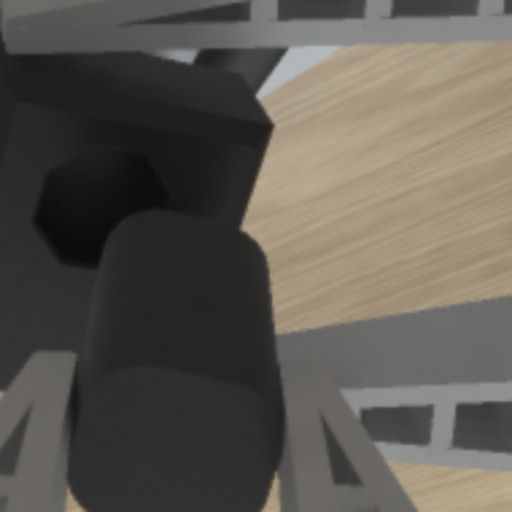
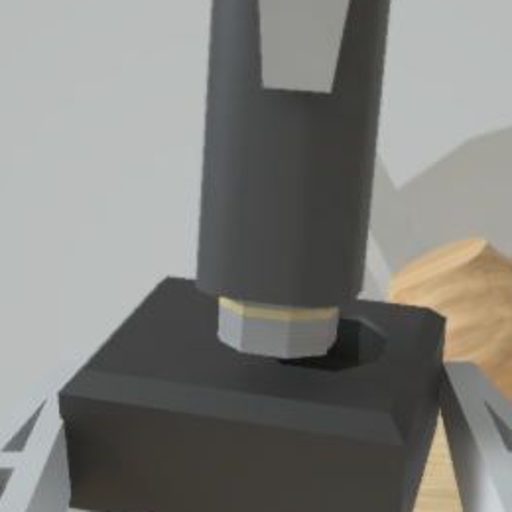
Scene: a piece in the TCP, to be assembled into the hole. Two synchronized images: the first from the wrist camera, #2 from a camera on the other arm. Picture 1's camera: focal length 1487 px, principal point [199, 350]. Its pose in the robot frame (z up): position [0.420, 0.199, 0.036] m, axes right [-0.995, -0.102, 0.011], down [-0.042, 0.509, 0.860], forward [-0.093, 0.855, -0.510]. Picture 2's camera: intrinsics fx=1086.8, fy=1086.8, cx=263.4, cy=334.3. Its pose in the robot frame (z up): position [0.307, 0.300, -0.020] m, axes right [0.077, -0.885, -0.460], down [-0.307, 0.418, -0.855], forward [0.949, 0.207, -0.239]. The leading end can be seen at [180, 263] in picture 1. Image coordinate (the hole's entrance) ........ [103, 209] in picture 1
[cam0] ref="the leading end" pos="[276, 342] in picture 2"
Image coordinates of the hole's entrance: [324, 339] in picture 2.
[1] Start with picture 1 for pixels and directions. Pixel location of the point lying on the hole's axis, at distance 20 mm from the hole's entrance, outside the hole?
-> [139, 310]
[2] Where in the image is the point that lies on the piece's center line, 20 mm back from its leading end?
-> [177, 358]
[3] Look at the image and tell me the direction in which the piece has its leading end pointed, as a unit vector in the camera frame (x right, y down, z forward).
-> [0.00, -0.47, 0.88]
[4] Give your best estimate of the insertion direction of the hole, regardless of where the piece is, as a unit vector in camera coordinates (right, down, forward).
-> [-0.21, -0.52, 0.83]
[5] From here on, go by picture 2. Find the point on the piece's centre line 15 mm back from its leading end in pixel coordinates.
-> [288, 190]
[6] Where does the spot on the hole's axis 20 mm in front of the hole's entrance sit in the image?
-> [329, 156]
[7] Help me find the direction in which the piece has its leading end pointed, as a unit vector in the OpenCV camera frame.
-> [-0.07, 0.97, 0.25]
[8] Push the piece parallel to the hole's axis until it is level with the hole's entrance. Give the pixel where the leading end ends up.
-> [276, 371]
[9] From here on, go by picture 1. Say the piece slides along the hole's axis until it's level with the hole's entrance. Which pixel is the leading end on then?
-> [174, 248]
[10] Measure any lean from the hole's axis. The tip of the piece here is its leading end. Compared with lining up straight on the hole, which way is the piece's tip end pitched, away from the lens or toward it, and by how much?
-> Away from the lens, 8°
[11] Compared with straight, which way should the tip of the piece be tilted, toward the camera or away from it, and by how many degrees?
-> Toward the camera, 8°
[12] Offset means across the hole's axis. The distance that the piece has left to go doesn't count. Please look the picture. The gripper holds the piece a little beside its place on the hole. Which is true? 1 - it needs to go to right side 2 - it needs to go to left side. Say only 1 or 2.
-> 2
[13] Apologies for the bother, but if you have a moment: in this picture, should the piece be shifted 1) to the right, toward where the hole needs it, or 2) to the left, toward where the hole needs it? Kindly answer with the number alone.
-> 2
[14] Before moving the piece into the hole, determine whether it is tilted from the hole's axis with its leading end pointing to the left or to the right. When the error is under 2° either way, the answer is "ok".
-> right
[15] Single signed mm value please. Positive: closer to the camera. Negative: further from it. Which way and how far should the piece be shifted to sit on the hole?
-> 7.1
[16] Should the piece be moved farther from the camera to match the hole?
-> No
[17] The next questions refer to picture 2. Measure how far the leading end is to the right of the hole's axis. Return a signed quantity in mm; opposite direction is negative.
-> -4.8
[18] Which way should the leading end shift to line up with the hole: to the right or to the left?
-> right
